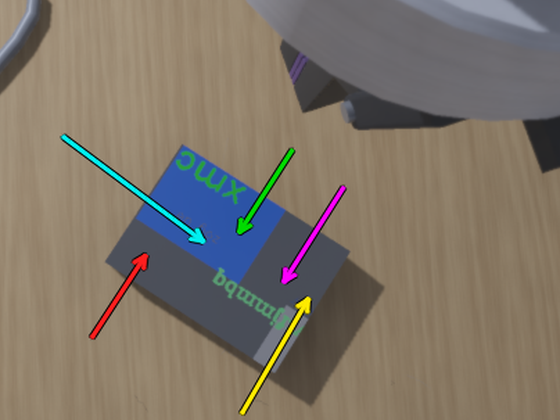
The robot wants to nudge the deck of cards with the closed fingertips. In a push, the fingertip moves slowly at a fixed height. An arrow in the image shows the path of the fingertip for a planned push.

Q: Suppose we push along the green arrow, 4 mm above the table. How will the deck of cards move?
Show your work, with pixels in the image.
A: The push goes from (291, 150) to (239, 231).
In the image, it goes mostly down.
The center of mass is at (226, 257).
The push's line passes through the center of mass.
Pushing down, through the center of mass, slides it with almost no turn.
Answer: It slides along with almost no turn.
